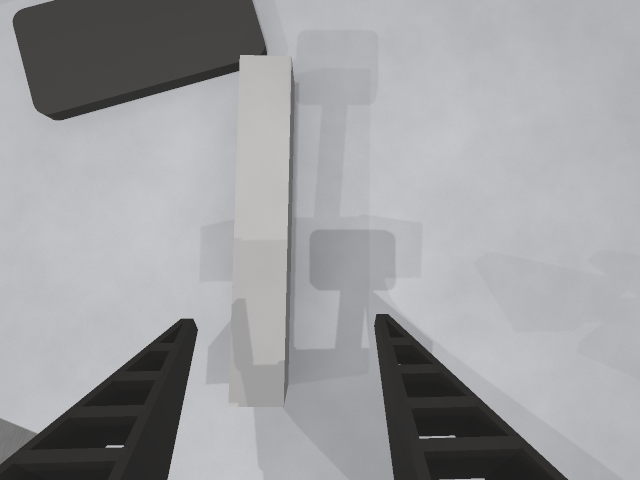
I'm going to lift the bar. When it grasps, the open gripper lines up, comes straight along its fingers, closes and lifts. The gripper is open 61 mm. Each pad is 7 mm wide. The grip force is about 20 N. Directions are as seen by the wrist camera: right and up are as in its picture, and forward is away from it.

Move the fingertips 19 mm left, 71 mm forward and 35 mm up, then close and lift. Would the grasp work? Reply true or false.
true

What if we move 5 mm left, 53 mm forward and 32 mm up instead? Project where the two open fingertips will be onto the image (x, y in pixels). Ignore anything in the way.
(226, 232) and (347, 230)

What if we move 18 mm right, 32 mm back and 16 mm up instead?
(218, 293) and (470, 288)

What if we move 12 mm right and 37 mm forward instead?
(252, 302) and (387, 300)

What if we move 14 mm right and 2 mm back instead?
(235, 325) and (416, 321)
